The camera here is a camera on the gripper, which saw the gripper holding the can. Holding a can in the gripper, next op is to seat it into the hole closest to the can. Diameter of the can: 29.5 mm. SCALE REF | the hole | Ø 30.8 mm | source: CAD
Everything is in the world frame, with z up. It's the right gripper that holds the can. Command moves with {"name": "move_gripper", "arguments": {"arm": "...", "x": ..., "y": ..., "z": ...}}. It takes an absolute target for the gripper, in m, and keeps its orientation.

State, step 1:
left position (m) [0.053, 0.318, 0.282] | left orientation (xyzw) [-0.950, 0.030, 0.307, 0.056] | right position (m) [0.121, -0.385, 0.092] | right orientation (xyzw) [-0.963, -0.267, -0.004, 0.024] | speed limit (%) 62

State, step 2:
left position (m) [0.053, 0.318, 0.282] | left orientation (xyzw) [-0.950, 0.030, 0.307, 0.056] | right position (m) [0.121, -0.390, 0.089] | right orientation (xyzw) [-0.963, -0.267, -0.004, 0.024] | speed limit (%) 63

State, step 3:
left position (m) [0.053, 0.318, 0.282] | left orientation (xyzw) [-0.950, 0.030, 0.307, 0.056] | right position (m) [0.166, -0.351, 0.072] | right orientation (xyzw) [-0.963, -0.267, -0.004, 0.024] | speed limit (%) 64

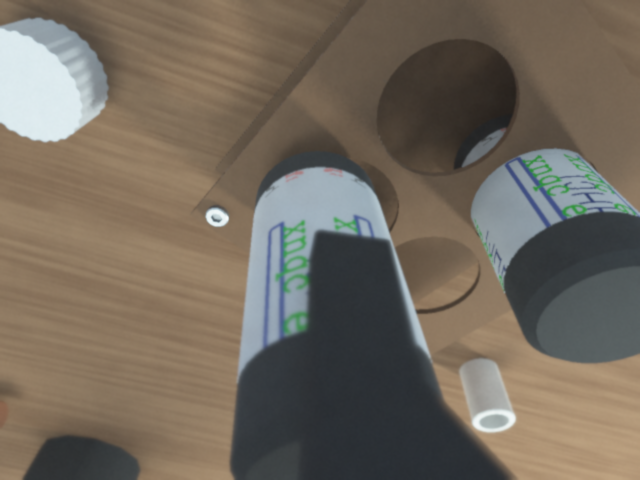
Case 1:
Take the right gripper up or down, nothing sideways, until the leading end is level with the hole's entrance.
{"name": "move_gripper", "arguments": {"arm": "right", "x": 0.166, "y": -0.351, "z": 0.069}}
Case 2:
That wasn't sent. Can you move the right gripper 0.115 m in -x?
{"name": "move_gripper", "arguments": {"arm": "right", "x": 0.051, "y": -0.351, "z": 0.072}}
